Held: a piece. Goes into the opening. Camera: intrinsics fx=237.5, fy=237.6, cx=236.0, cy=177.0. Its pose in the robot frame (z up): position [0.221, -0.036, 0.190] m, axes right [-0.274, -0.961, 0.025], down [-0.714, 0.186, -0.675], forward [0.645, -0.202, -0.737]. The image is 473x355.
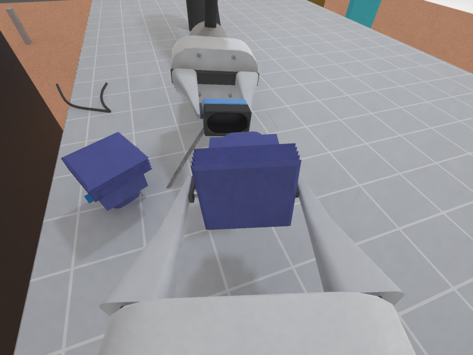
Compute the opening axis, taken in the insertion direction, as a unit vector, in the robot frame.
[0.99, -0.11, -0.11]
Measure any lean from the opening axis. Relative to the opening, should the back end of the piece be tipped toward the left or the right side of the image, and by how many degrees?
Toward the right side, 8.5 degrees
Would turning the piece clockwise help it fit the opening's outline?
Yes.
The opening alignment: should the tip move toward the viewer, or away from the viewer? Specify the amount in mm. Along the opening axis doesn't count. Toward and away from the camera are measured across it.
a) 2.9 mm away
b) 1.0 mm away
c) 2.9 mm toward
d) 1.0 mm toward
c
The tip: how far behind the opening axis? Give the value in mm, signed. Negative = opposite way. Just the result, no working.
2.9
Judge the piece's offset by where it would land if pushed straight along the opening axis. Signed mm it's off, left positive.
-6.9 mm
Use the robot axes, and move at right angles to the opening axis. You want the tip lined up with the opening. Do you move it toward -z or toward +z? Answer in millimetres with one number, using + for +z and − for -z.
1.0
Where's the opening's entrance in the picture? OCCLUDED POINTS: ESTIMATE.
(227, 124)
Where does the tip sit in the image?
(243, 141)
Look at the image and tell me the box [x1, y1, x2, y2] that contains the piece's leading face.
[222, 131, 263, 151]
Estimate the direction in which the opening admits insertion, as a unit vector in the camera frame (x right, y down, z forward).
[-0.16, -0.65, 0.74]
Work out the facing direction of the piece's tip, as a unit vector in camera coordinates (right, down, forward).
[-0.02, -0.68, 0.74]
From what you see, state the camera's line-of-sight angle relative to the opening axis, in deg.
29.6°
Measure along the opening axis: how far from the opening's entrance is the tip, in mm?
23.9 mm
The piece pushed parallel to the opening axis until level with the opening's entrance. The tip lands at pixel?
(237, 124)
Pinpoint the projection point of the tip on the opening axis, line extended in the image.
(232, 141)
